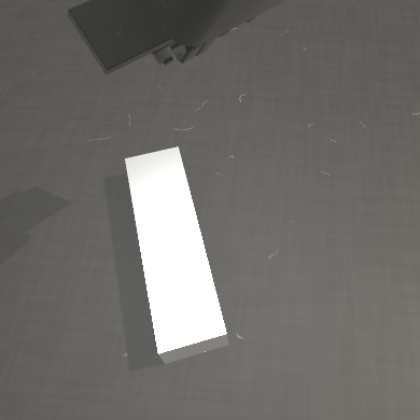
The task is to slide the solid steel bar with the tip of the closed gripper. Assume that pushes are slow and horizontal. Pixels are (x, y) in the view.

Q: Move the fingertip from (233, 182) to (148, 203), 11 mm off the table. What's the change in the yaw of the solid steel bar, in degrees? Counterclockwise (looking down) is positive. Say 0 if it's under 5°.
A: 30
